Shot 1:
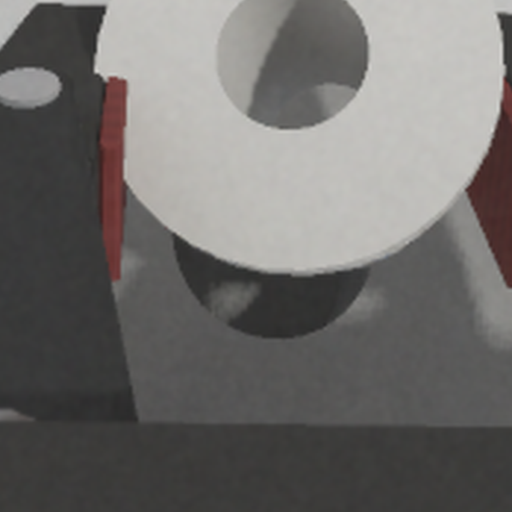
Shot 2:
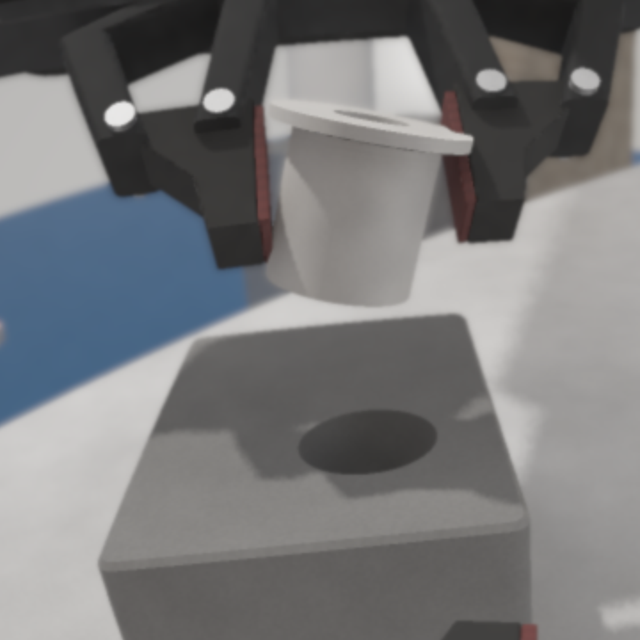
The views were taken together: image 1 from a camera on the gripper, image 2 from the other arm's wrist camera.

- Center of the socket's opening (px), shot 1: (274, 227)
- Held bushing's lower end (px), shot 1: (329, 143)
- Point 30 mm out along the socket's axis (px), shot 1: (308, 161)
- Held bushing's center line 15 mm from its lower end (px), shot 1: (309, 95)
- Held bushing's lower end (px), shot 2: (338, 283)
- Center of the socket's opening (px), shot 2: (367, 440)
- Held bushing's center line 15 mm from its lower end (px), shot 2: (356, 187)
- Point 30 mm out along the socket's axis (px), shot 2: (351, 267)
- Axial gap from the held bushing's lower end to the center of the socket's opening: 2.83 cm
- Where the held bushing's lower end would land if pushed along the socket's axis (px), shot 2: (354, 447)
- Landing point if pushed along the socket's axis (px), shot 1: (293, 209)
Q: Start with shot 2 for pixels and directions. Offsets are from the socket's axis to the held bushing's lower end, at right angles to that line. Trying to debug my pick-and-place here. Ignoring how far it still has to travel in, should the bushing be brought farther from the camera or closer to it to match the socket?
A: Farther
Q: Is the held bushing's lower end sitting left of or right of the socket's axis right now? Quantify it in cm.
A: 0.22 cm left
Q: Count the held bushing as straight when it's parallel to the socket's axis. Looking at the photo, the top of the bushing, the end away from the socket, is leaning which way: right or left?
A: right
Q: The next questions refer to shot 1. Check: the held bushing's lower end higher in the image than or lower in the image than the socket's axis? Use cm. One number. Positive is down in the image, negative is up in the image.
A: -0.21
